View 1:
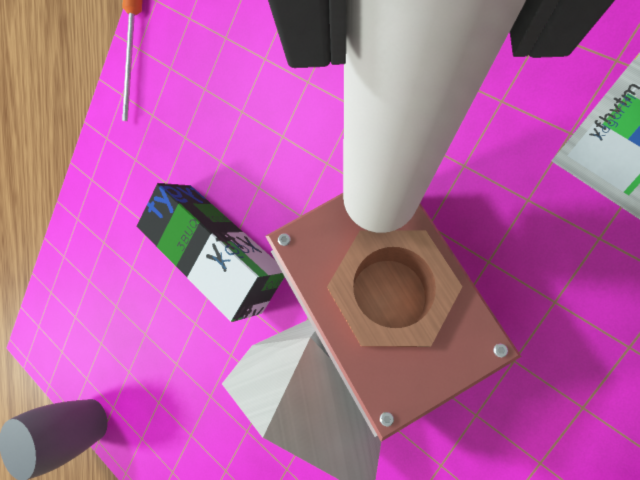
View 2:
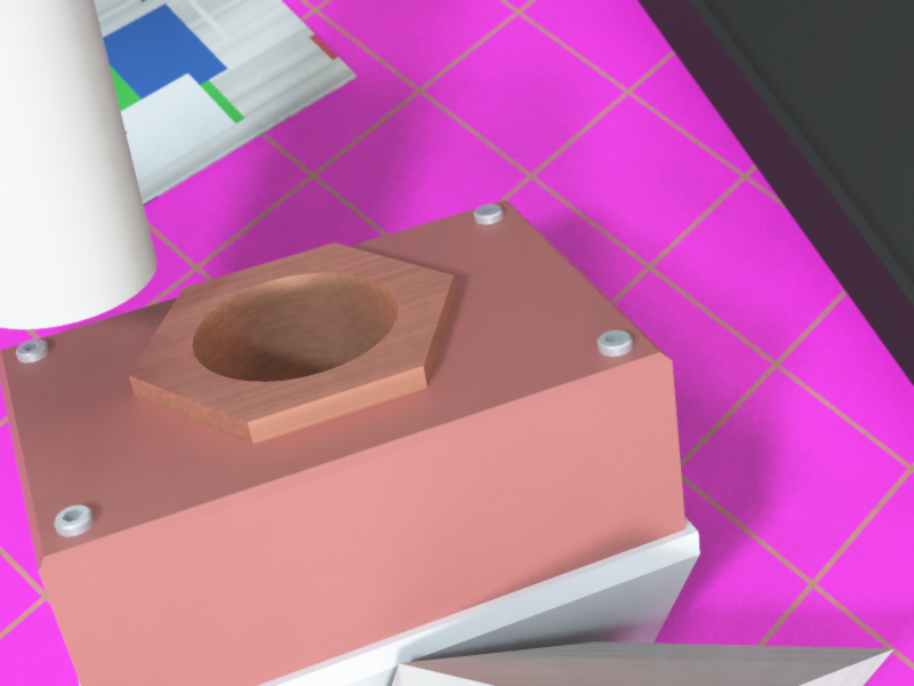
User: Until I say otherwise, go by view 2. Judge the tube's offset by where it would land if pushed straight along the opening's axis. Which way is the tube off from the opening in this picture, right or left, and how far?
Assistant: Left, 29.1 mm
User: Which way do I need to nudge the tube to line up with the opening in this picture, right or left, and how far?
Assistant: Right, 29.1 mm
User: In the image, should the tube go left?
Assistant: No
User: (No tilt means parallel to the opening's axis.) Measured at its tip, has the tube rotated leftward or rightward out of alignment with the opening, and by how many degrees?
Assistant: Leftward, 2°
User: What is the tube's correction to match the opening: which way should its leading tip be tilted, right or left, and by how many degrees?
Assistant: Right, 2 degrees
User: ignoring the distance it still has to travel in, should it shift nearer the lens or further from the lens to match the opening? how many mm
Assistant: nearer the lens, 8.7 mm
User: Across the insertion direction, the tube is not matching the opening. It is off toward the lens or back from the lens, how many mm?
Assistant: Back from the lens, 8.7 mm.
